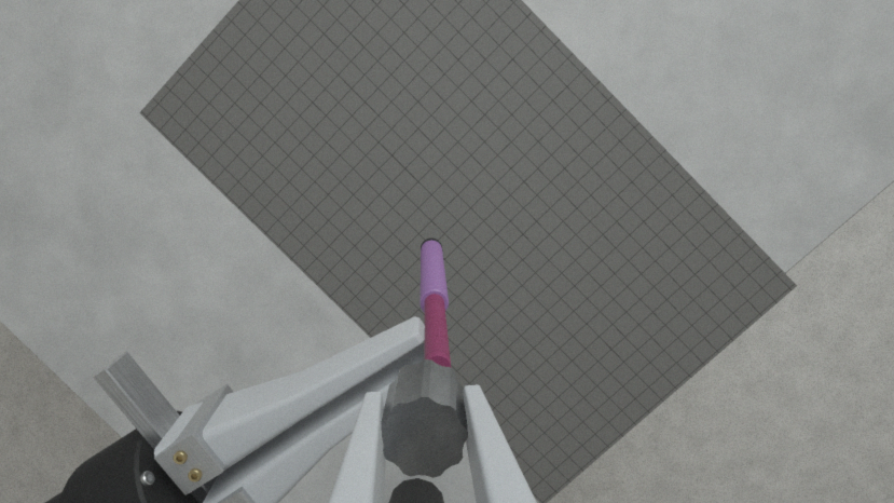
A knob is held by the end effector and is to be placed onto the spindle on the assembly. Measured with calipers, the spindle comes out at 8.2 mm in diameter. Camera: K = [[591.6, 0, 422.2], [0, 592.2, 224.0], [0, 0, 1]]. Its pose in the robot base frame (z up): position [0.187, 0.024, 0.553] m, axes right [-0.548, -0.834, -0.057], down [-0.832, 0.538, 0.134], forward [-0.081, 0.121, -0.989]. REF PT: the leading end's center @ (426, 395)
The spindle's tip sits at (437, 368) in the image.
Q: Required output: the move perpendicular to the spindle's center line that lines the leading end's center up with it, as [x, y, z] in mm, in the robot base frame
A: [-2.2, -2.8, -0.2]

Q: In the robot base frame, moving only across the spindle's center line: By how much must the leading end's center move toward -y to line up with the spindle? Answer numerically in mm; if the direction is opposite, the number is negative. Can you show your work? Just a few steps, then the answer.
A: Move to the right ≈ 3.6 mm, along [-0.52, -0.85, -0.05]
Move further from the camera ≈ 0.5 mm, along [-0.85, 0.52, -0.08]
y: 3.6 × -0.85 + 0.5 × 0.52 = -2.8 mm
So: 2.8

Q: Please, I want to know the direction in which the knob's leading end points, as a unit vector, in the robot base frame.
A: [0.05, -0.02, -1.00]

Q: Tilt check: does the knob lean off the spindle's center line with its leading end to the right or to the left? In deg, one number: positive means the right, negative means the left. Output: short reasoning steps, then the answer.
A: Leading end at (426, 395)
20 mm back along its center line: (423, 433)
If it were straight, that would be at (427, 435)
The difference has a component of 3.4 px to the left
At about 4.06 px/mm, that's 3.4 / 4.06 = 0.8 mm
Its rear end leans asin(0.8 / 20) = 2° that way, so its leading end points to the right
So: 2

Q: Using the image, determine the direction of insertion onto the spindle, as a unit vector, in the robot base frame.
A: [0.10, 0.00, -1.00]

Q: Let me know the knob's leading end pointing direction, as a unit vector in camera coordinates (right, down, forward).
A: [0.04, -0.19, 0.98]

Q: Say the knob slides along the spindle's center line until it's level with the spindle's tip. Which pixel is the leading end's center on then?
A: (426, 367)
